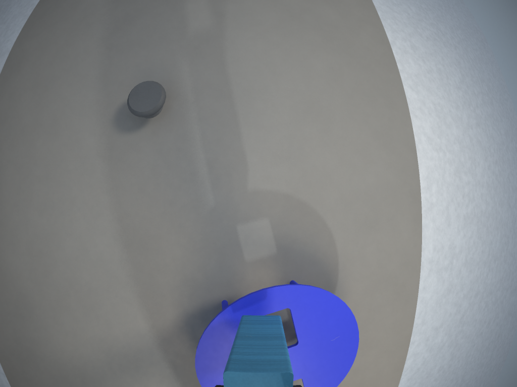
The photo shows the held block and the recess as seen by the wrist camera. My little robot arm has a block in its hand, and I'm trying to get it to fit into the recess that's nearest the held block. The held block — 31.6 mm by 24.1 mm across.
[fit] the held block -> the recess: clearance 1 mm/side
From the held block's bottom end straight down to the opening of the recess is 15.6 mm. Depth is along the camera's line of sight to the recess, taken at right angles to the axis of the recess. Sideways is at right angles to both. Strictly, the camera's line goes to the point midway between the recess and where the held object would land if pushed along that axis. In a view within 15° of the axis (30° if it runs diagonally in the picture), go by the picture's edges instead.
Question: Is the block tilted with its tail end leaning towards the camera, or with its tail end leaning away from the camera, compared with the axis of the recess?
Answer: towards
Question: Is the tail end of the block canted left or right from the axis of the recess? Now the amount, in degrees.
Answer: left, 9°
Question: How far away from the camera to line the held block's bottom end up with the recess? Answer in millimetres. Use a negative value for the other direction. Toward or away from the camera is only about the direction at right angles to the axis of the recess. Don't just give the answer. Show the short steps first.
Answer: Tip at (261, 338), recess at (277, 332)
Gap along the axis ≈ 15.6 mm
Pushed straight in, it lands at (256, 327)
Its miss has a component of 13.2 px towards the camera
Scale that way ≈ 1.19 px/mm
Offset = 13.2 / 1.19 = 11.1 mm
Final answer: 11.1
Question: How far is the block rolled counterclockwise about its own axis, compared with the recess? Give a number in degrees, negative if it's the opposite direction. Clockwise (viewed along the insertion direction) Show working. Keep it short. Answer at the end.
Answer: Across its tip, its midline runs from (241, 337) to (280, 338)
Matched to the recess, that would run from (242, 341) to (280, 333)
So it's rolled about 15° clockwise
Final answer: -15
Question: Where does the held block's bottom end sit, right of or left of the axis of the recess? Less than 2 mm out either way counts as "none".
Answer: left
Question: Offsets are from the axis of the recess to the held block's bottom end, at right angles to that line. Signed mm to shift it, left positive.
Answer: -11.2 mm
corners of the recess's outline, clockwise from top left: (253, 318), (290, 307), (299, 344), (264, 356)
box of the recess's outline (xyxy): [253, 307, 299, 356]
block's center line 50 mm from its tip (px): (259, 381)
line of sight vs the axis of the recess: 32°
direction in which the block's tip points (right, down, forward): [0.03, 0.20, 0.98]
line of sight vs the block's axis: 24°
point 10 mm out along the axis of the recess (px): (281, 339)
